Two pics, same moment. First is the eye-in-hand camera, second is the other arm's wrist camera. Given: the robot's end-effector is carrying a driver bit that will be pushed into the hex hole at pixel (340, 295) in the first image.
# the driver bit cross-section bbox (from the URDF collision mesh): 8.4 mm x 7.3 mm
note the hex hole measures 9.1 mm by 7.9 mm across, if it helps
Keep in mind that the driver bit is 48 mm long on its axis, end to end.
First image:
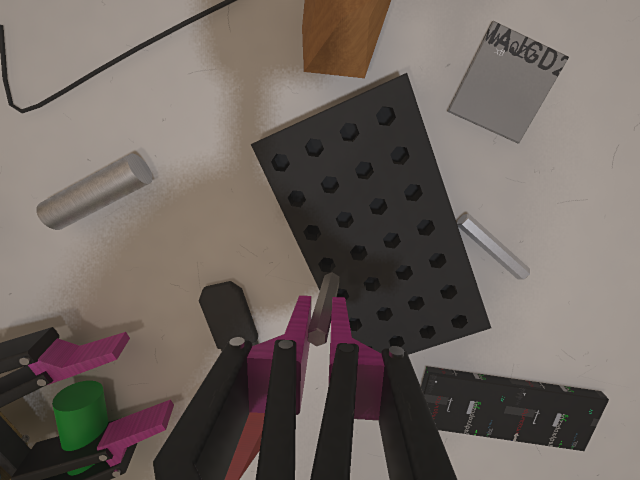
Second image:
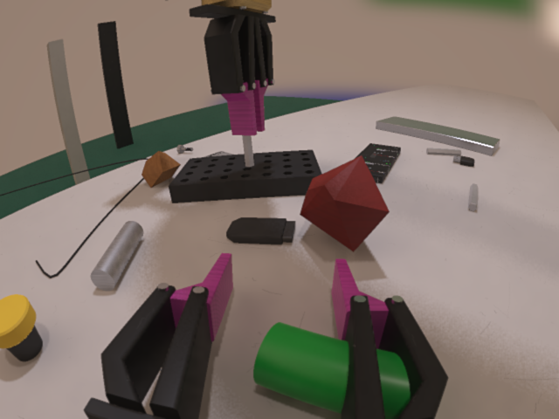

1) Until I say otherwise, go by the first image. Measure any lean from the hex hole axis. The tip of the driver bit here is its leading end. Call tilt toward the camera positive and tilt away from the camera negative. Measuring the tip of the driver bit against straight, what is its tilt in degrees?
+2.6°
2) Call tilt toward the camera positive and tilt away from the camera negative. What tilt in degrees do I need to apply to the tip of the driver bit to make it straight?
-2.6°
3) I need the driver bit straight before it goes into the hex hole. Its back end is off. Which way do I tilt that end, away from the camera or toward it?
Toward the camera.
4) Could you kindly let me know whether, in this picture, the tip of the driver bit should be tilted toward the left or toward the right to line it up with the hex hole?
The tip should be tilted toward the left.
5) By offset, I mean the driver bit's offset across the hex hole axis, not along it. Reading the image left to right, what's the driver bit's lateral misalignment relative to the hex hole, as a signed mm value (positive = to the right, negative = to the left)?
-5 mm
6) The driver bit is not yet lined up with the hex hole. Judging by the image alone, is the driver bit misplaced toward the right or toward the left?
Toward the left
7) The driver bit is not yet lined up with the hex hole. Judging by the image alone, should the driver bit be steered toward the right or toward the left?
Toward the right
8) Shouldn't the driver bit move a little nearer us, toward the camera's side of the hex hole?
No
